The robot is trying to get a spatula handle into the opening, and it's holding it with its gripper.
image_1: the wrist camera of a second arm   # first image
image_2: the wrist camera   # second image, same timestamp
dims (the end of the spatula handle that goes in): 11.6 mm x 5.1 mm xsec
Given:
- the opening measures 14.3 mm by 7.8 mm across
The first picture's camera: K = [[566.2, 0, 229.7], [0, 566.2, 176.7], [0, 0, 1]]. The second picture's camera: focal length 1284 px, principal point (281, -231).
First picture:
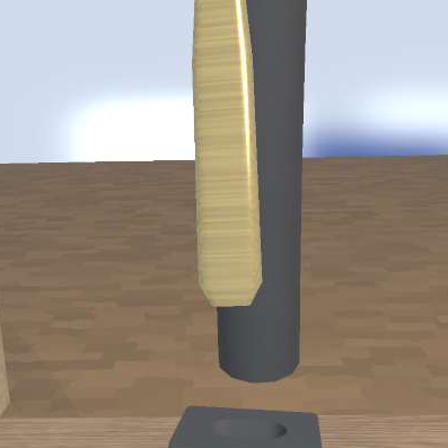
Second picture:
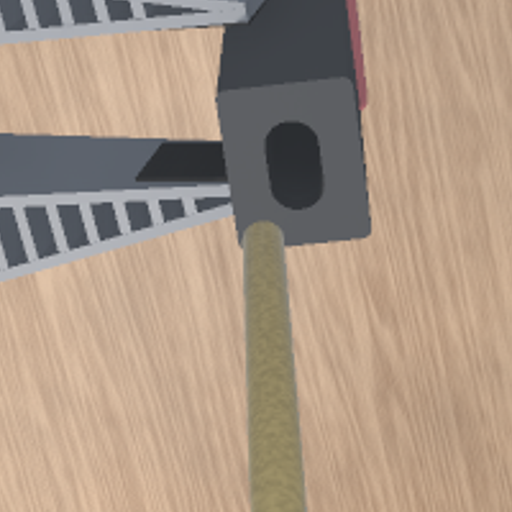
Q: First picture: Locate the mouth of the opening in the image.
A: (248, 428)
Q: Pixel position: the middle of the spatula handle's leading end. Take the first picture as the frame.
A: (231, 305)
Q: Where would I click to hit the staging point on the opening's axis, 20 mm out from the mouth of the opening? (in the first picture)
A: (250, 318)
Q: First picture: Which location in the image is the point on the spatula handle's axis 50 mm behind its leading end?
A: (221, 37)
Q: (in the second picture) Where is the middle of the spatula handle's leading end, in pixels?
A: (263, 246)
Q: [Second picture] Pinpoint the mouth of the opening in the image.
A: (294, 165)
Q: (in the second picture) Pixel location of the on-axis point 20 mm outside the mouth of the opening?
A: (294, 251)
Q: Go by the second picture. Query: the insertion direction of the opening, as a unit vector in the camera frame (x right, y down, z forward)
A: [0.01, -0.25, 0.97]
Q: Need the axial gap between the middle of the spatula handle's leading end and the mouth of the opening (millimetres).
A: 23.0 mm
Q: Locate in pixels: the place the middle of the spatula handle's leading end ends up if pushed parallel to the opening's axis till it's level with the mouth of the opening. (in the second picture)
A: (267, 148)
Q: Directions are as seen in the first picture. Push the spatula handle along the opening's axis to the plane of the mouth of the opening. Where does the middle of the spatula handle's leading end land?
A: (228, 435)
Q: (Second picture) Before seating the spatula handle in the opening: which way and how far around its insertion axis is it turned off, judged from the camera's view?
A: clockwise 4°
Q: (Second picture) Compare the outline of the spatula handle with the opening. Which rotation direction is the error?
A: Clockwise
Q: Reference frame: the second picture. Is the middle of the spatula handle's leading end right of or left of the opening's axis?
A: left
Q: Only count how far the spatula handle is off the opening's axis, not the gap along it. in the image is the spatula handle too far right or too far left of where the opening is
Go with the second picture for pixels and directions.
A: too far left
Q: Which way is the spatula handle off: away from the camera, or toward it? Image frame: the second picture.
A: toward
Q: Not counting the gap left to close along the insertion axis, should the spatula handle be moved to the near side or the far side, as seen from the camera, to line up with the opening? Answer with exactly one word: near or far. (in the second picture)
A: far
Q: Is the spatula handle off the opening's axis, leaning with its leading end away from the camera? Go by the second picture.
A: yes
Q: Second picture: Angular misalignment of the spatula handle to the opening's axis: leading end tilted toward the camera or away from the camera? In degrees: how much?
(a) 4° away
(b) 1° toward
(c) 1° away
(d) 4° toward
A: a
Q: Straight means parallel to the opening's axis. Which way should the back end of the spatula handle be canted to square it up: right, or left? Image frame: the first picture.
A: It should be canted right.
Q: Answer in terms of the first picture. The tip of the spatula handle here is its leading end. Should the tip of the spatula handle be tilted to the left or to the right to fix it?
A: The tip should be tilted to the left.
